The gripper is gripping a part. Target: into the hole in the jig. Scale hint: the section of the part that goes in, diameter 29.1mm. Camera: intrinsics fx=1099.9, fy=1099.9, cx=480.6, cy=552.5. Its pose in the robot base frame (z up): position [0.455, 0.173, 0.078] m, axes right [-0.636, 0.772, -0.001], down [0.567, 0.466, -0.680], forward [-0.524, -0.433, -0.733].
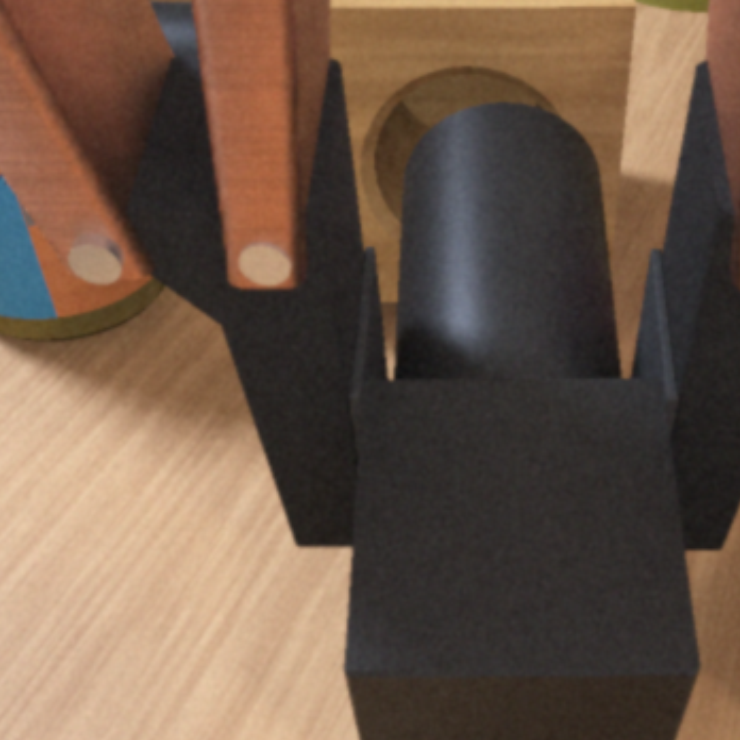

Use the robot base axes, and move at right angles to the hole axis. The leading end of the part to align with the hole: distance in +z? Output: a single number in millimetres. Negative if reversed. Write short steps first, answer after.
Move right ≈ -5.0 mm, along [-0.64, 0.77, 0.00]
Move away from the camera ≈ 2.3 mm, along [0.00, 0.00, -1.00]
z: -5.0 × 0.0 + 2.3 × -1.0 = -2.3 mm
Answer: -2.3
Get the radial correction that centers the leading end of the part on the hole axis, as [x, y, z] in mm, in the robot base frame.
[3.2, -3.8, -2.3]
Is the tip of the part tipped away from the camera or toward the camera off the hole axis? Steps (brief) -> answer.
If it were straight, the part would be seen about 29° from end-on
It's seen about 38° from end-on
Its rear end leans 38 - 29 = 9° away from the camera, so its tip points toward the camera
Answer: Toward
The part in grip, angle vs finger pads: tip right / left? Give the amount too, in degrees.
Left, 1°
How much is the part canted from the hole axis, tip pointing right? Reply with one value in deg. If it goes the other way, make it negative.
0
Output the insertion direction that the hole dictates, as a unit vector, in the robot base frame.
[-0.77, -0.64, 0.00]
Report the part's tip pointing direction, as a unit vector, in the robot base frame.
[-0.76, -0.63, 0.15]
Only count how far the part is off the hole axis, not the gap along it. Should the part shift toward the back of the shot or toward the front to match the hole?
Toward the back
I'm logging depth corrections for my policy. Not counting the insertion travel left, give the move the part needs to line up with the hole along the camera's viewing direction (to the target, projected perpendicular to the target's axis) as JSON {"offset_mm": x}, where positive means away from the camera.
{"offset_mm": 2.3}
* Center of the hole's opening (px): (468, 174)
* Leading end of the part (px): (501, 191)
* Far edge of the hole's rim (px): (469, 257)
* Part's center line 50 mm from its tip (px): (509, 455)
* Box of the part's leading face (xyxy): [403, 103, 600, 266]
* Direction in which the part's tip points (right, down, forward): [-0.01, -0.83, 0.56]
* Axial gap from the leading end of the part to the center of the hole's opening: 9.2 mm
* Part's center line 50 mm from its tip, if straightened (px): (507, 410)
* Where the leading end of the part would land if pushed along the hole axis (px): (500, 160)
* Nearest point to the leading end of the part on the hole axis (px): (468, 205)
